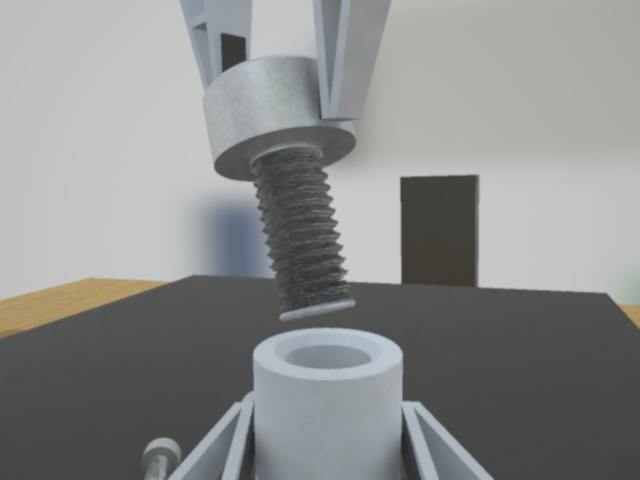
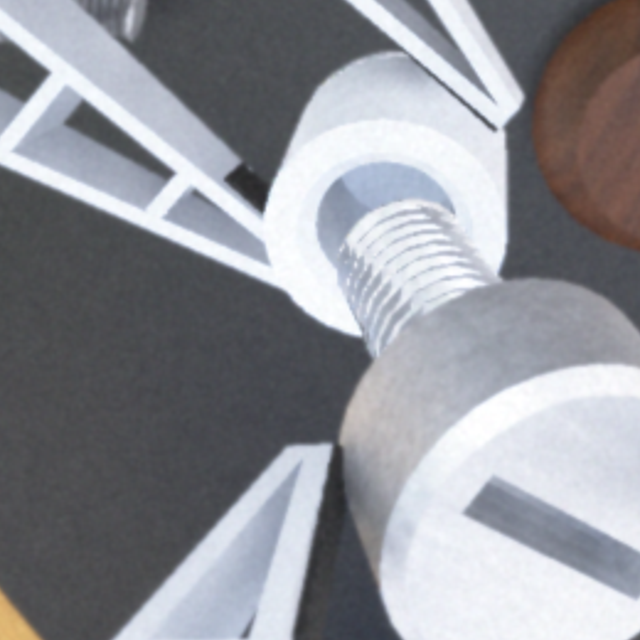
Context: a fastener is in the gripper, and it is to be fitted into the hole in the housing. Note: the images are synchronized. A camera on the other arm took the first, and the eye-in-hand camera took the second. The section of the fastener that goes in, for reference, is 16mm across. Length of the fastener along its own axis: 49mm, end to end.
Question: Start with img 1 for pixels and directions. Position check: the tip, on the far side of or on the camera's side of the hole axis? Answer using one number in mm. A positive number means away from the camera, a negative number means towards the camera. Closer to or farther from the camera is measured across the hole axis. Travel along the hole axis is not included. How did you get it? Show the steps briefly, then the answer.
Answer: Img 1: tip at [318, 313], hole at [327, 349]
Img 2: tip at [401, 257], hole at [385, 234]
Let g be the gap along the axis, d the offset away from img 1's camera, and s the offset to the right in img 1
s ≈ -1.9 mm
In img 1 it looks 6.9 mm out along the axis: 0.95 g + 0.33 d = 6.9
In img 2 it looks 2.4 mm across the axis (right is positive): 0.87 d - 0.5 s = 2.4
Solving: g = 6.7 mm, d = 1.7 mm
Answer: +1.7
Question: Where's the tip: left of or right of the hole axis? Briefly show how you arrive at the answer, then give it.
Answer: Tip at [318, 313], hole at [327, 349]
Gap along the axis ≈ 6.8 mm
Pushed straight in, it lands at [318, 346]
Its miss has a component of 9.5 px left
Scale that way ≈ 5.01 px/mm
Offset = 9.5 / 5.01 = 1.9 mm
Answer: Left
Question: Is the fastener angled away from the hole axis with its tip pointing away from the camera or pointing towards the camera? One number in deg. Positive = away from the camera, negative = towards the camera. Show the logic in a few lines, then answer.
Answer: If it were straight, the fastener would be seen about 75° from end-on
It's seen about 92° from end-on
Its rear end leans 92 - 75 = 17° away from the camera, so its tip points towards the camera
Answer: -17
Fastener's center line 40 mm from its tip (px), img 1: [280, 128]
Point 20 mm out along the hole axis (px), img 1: [327, 249]
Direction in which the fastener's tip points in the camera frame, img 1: [0.20, 0.96, -0.17]
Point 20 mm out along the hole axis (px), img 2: [368, 318]
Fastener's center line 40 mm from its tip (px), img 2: [527, 471]
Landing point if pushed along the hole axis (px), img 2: [405, 231]
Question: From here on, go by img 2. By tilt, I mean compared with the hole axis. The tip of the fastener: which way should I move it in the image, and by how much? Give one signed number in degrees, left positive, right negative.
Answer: -20°
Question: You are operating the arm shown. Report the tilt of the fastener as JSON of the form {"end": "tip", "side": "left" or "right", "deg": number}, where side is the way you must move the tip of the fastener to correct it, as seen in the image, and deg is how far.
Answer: {"end": "tip", "side": "right", "deg": 20}
